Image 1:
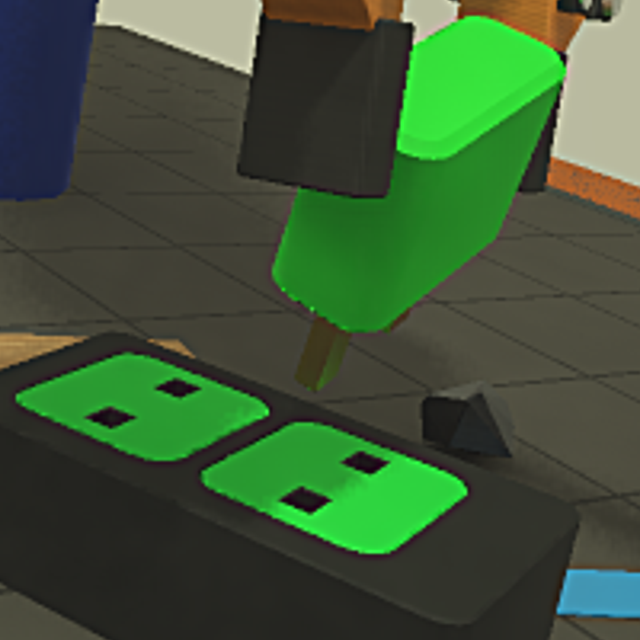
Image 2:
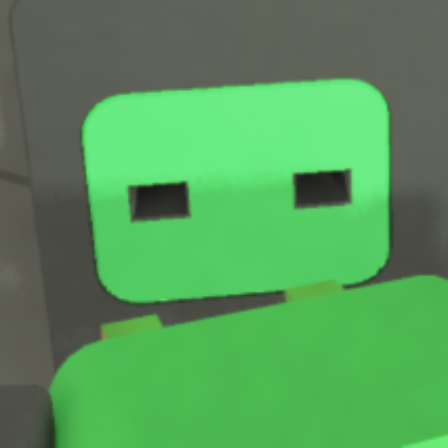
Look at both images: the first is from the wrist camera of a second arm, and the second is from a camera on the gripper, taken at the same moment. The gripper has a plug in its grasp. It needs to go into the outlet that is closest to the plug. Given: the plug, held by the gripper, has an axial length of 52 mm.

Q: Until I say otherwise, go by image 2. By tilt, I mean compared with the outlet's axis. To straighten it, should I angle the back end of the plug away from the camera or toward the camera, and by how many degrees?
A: Away from the camera, 14.4 degrees
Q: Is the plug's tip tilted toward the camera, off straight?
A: No.
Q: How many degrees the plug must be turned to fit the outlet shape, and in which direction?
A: 2.0° counterclockwise
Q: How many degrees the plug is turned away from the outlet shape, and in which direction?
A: 2.0° clockwise
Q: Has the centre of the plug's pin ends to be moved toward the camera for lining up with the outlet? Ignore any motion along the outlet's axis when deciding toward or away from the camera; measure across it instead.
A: yes
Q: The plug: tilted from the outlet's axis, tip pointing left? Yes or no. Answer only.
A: yes
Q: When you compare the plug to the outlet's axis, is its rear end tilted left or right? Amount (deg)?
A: right, 15.0°
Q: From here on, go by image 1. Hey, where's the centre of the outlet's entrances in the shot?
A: [336, 480]
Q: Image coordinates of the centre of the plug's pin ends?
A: [351, 349]
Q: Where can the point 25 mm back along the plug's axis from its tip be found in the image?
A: [398, 226]
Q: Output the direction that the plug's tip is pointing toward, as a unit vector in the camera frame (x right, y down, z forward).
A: [-0.14, 0.80, 0.58]
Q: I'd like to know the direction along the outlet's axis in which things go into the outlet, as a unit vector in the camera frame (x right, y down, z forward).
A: [-0.14, 0.96, 0.26]
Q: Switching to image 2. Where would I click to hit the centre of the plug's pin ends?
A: [221, 315]
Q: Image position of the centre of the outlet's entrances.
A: [241, 195]
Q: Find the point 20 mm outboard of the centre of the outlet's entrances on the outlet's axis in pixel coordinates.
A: [244, 286]
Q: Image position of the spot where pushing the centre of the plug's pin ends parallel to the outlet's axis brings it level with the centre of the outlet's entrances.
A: [221, 217]
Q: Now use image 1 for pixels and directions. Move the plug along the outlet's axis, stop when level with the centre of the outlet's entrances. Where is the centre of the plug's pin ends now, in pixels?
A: [326, 468]
